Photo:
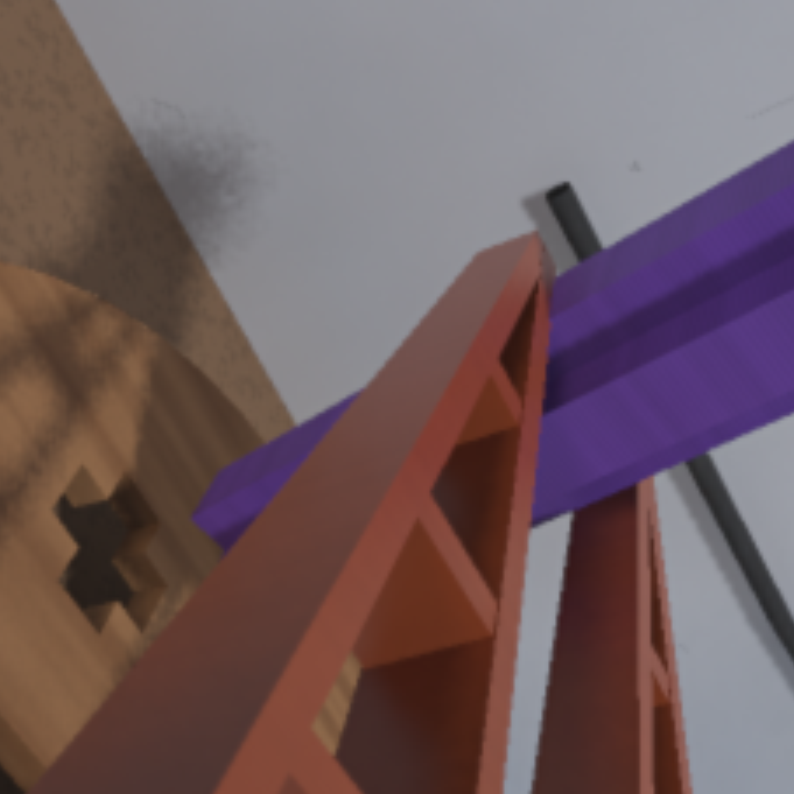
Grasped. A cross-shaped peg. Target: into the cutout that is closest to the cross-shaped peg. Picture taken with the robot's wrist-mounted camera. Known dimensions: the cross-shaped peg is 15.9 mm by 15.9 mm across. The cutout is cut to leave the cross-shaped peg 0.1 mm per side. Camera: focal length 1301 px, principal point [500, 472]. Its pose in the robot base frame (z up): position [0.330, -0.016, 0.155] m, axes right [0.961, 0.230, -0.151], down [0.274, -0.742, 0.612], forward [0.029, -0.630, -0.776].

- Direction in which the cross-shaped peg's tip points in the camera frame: [-0.75, 0.36, 0.56]
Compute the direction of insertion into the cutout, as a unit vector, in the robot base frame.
[-0.82, -0.57, 0.00]
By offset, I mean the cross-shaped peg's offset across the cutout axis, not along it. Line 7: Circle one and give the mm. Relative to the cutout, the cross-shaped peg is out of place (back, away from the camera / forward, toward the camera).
Back, away from the camera, 5.0 mm
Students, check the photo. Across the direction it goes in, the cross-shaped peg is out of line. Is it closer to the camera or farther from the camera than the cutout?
Farther
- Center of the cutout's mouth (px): [112, 549]
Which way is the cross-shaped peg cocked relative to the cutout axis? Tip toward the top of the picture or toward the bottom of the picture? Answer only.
Down
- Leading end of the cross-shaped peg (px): [257, 553]
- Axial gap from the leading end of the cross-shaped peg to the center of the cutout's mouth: 12.4 mm
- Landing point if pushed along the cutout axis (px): [150, 575]
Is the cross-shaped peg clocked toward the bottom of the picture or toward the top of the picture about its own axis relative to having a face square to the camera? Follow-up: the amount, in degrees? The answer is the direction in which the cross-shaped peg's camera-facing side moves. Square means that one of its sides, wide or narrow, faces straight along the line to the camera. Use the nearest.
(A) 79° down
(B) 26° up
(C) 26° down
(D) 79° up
C
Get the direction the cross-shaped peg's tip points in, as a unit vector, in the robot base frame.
[-0.60, -0.79, -0.10]
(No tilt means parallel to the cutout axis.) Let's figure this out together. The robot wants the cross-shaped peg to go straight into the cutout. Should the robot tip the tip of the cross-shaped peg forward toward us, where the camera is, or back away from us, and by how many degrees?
Forward toward us, 15 degrees.
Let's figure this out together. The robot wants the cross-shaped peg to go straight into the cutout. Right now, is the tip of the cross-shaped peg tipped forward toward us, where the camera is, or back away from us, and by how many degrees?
Back away from us, 15 degrees.
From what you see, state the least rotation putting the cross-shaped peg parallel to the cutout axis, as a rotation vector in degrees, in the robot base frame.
[-3, 5, -18]
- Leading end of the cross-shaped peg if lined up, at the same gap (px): [222, 525]
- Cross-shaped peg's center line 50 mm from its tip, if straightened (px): [771, 445]
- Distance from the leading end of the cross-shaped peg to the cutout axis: 6.0 mm
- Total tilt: 19°
